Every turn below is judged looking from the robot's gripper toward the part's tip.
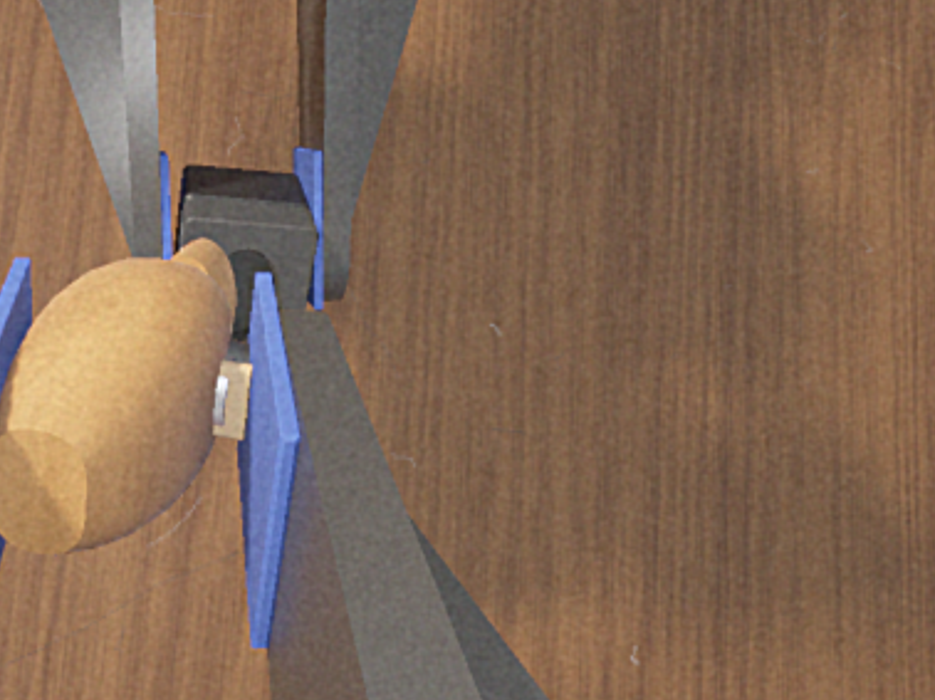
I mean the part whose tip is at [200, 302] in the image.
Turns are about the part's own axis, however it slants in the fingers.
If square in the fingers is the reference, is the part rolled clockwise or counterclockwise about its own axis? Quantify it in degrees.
1.4 degrees clockwise
